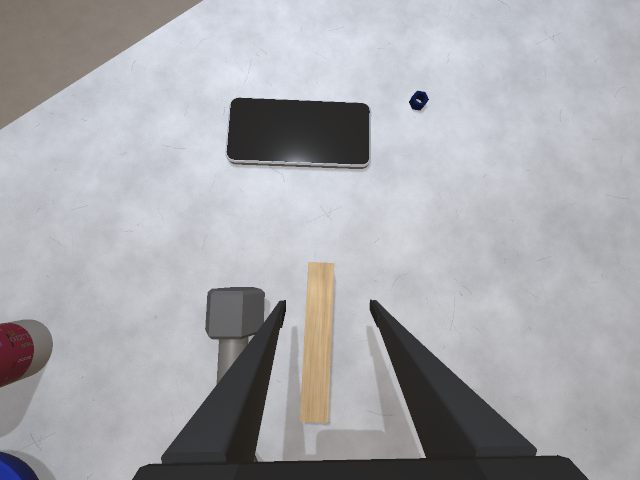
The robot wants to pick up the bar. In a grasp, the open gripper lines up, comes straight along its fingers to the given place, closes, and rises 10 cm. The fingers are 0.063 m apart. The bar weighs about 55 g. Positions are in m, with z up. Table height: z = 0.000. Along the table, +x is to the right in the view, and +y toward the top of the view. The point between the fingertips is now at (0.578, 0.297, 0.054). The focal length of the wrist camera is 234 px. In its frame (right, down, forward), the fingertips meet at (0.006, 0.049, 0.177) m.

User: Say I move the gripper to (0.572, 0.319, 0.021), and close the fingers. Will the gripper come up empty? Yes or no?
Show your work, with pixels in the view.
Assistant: Open fingertips: (284, 275) and (354, 274)
Their height above the table: 0.021 m
Way in: clear.
The fingers overlap it by 0.013 m from their tips.
Width at the pads: 0.022 m
Once gripped, the pads press on it head-on.
Weight: about 55 g
Center of mass: (317, 333)
The pads can hold that.
Answer: No
